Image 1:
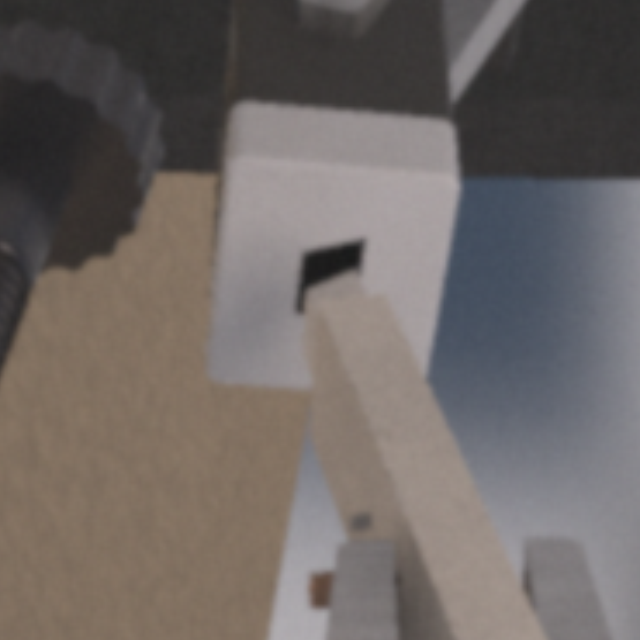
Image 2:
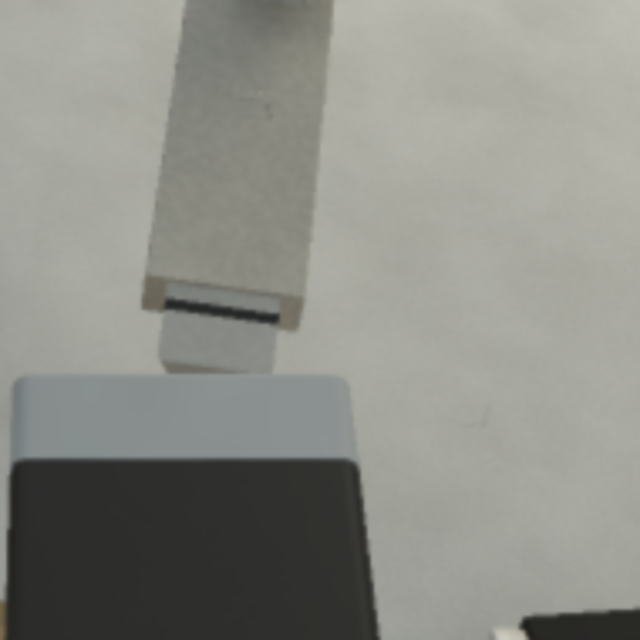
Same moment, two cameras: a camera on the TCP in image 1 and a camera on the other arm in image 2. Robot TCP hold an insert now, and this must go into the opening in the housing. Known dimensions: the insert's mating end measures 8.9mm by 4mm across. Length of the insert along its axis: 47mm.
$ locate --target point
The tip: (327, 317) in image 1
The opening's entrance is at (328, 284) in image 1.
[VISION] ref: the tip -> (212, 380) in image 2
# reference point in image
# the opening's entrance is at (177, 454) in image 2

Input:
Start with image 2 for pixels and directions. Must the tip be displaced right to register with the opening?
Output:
no
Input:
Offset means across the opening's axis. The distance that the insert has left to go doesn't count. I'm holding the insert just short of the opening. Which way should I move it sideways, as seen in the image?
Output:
Left.
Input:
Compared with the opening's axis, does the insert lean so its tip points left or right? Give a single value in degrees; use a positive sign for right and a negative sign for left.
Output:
-9
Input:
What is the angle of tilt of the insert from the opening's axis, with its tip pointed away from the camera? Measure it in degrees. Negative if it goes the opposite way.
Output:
12
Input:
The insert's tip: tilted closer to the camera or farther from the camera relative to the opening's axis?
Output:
farther
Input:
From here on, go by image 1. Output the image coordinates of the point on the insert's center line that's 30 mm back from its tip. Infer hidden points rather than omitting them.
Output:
(428, 562)
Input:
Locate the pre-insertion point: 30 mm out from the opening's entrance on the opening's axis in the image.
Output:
(329, 558)
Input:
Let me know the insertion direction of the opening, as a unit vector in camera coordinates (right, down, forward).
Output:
[0.00, -0.52, 0.86]
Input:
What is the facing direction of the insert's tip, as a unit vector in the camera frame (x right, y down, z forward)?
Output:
[-0.22, -0.40, 0.89]
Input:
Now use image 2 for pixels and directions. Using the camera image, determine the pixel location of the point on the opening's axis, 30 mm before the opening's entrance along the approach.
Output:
(165, 173)
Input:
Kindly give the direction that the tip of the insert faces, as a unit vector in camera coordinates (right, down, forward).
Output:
[-0.14, 0.79, -0.59]
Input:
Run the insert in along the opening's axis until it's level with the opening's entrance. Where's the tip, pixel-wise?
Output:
(217, 458)
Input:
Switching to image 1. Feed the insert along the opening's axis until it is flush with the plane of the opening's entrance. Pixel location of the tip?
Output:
(327, 256)
